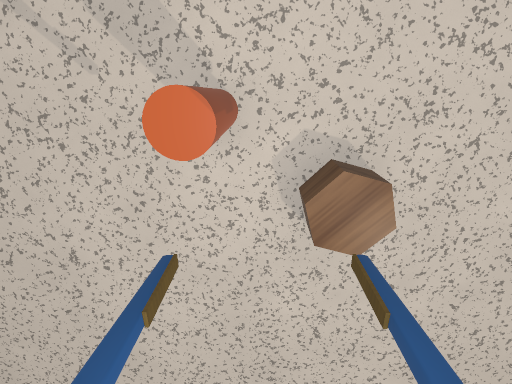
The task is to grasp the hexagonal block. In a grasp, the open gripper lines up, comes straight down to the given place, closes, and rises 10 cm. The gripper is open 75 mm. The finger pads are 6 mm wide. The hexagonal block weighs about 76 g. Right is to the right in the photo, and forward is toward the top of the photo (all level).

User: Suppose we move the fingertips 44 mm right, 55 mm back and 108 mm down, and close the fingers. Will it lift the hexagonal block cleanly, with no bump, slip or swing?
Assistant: No.
